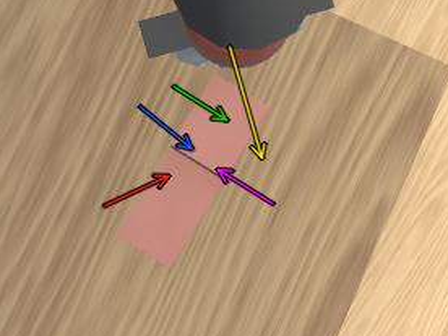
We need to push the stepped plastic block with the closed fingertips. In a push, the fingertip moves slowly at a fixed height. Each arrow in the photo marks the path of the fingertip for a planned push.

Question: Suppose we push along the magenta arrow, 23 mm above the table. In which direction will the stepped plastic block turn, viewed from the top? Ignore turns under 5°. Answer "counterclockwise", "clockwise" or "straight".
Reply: straight

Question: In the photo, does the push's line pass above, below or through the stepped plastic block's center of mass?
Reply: Through it

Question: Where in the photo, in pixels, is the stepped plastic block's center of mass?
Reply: [201, 159]

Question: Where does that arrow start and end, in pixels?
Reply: From [273, 203] to [218, 169]
